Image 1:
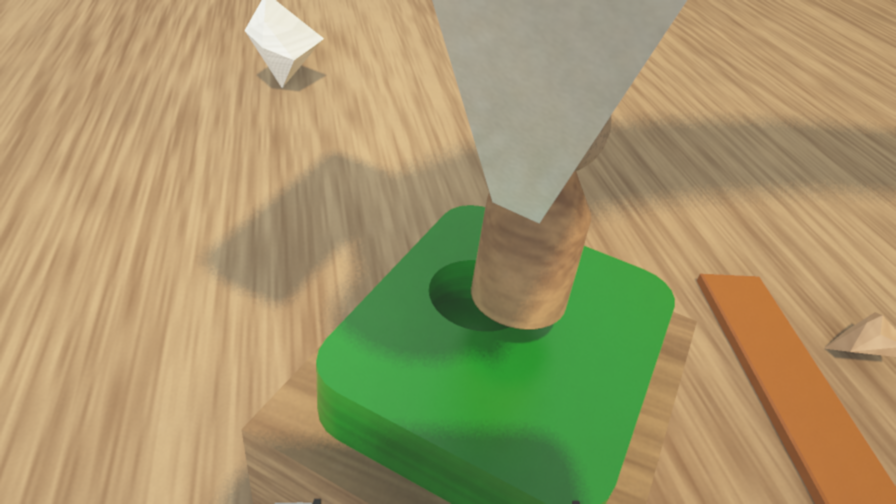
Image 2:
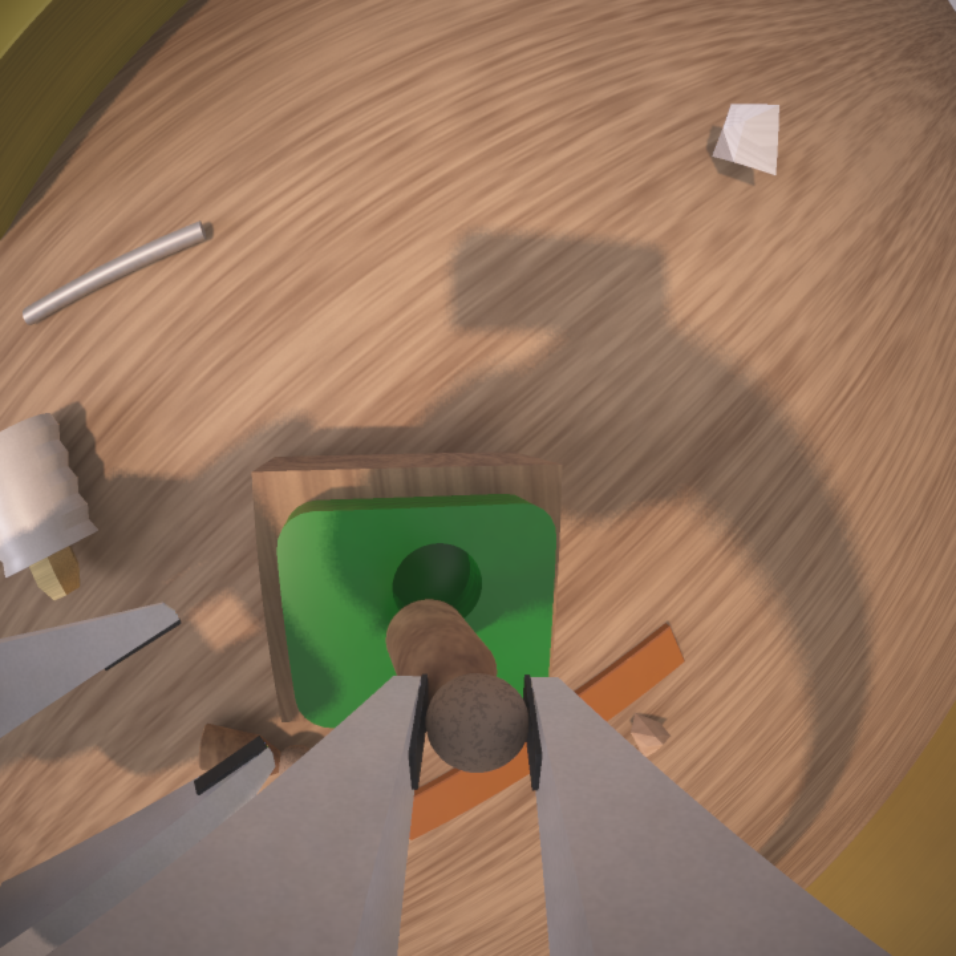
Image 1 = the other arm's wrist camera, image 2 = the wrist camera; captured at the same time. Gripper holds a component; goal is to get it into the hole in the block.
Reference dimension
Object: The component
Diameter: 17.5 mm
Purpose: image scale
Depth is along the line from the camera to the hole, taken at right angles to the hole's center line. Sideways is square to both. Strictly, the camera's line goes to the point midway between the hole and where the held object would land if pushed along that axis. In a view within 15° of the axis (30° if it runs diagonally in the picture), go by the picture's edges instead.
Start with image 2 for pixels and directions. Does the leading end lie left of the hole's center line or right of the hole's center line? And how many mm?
6.8 mm left
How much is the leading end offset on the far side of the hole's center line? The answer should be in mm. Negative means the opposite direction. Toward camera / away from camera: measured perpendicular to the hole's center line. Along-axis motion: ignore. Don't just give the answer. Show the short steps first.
Image 2: leading end at [426, 637], hole at [437, 587]
Image 1: leading end at [518, 298], hole at [479, 293]
Let g be the gap along the axis, d the offset away from image 2's camera, and s the offset to the right in image 2
s ≈ -6.8 mm
In image 2 it looks 8.4 mm out along the axis: 0.38 g + 0.92 d + 0.07 s = 8.4
In image 1 it looks 0.7 mm out along the axis: 0.73 g + 0.04 d + 0.68 s = 0.7
Solving: g = 6.9 mm, d = 6.8 mm
So: 6.8
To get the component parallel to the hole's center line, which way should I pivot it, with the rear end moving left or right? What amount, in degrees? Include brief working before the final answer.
Leading end at [426, 637]
30 mm back along its center line: [467, 707]
If it were straight, that would be at [456, 714]
The difference has a component of 13.3 px right
At about 6.2 px/mm, that's 13.3 / 6.2 = 2.1 mm
Its rear end leans asin(2.1 / 30) = 4° that way, so its leading end points left
So: 4° left
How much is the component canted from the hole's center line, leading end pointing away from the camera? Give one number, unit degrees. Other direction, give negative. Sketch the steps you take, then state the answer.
If it were straight, the component would be seen about 27° from end-on
It's seen about 26° from end-on
Its rear end leans 27 - 26 = 1° toward the camera, so its leading end points away from the camera
So: 1
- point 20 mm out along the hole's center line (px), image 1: [495, 213]
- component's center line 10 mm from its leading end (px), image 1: [528, 254]
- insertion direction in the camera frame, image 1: [-0.12, 0.77, 0.63]
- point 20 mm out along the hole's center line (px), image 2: [457, 623]
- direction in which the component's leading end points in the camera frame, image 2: [-0.31, -0.09, 0.95]
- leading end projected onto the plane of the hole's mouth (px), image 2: [421, 624]
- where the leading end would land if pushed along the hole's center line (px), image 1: [511, 323]
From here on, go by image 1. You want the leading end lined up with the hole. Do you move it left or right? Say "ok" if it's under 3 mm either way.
left
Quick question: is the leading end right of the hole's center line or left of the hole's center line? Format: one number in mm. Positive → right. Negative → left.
7.4
